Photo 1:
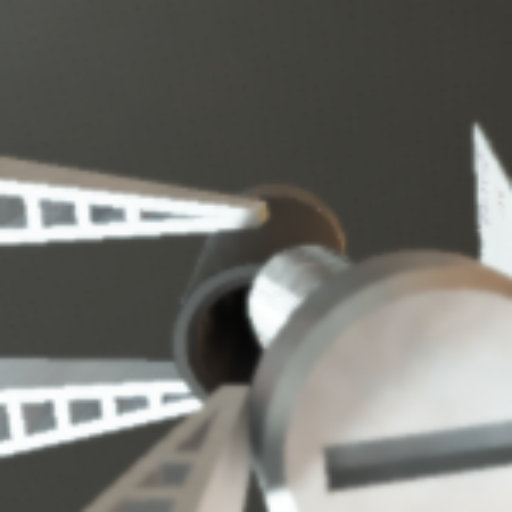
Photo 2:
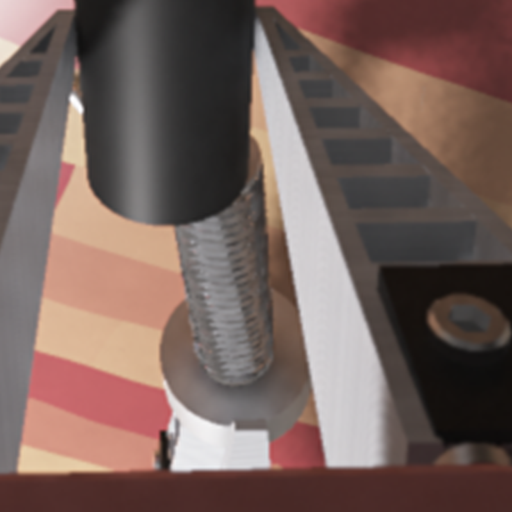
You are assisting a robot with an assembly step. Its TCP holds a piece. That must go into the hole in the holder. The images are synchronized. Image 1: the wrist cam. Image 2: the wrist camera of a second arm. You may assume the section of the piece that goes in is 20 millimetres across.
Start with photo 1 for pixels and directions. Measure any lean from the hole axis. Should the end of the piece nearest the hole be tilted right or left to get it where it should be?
right

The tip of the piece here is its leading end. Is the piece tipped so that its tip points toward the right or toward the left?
Its tip points toward the left.

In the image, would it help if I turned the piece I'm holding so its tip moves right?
Yes

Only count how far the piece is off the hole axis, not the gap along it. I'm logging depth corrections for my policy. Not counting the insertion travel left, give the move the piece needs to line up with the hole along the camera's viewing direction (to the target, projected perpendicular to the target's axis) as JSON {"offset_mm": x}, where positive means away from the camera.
{"offset_mm": 10.6}

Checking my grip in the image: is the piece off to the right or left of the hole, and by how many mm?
Right, 7.1 mm

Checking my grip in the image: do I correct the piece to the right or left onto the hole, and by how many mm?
Left, 7.1 mm

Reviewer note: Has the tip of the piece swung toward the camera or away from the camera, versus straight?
The tip has swung 8° away from the camera.
